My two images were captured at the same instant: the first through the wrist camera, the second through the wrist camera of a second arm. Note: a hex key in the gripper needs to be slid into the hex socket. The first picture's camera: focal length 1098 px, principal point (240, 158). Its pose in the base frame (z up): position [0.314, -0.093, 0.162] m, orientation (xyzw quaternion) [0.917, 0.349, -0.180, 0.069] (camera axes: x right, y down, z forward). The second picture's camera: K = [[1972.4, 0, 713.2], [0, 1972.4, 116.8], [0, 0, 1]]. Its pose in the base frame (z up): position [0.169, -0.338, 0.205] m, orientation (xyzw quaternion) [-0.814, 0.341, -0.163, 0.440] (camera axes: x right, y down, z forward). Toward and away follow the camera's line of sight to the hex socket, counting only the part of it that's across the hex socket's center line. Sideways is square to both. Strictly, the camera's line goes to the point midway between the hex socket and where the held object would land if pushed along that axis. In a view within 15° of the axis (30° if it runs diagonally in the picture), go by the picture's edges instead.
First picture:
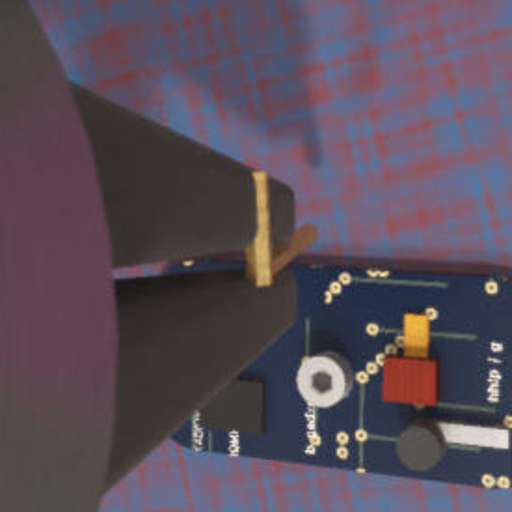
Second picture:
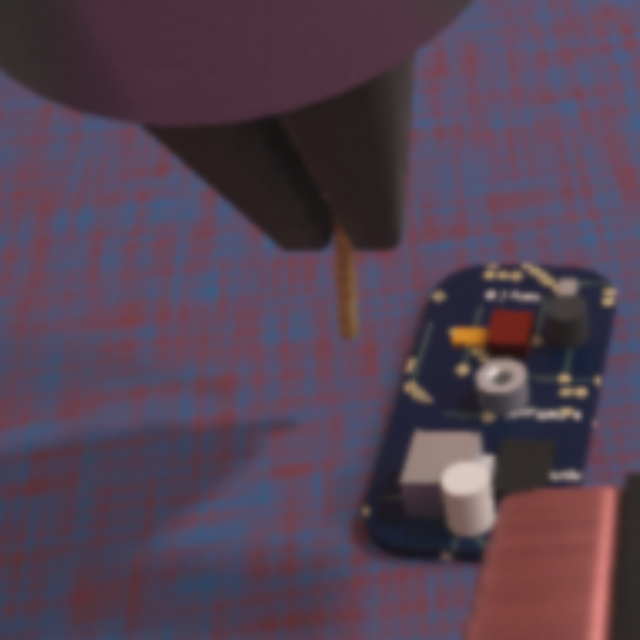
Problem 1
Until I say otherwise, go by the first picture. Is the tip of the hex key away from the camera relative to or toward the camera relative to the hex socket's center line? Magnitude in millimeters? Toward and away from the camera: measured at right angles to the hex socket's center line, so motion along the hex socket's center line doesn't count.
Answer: toward, 9.4 mm
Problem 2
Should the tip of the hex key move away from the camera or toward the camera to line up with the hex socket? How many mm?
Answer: away, 9.4 mm
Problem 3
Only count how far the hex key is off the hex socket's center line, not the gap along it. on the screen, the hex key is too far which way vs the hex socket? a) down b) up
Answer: b
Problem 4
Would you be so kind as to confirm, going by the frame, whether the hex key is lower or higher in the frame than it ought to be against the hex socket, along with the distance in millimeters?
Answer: Higher, 20.5 mm
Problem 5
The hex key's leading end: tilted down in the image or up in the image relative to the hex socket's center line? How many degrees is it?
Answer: up, 7°
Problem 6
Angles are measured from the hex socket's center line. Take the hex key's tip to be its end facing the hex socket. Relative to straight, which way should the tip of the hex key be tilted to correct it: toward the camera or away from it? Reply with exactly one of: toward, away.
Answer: toward
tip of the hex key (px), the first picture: (308, 232)
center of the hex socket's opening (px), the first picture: (320, 381)
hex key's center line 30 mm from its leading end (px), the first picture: (263, 267)
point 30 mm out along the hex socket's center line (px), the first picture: (245, 427)
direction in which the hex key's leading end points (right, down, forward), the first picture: [0.24, -0.07, 0.97]
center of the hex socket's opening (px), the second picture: (501, 376)
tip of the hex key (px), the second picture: (348, 335)
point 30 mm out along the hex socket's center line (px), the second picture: (481, 216)
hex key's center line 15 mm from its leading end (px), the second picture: (344, 248)
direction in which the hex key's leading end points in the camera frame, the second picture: [-0.04, 0.90, 0.43]
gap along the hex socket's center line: 7.1 mm
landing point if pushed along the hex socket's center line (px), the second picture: (354, 371)
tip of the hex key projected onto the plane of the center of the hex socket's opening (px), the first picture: (323, 229)
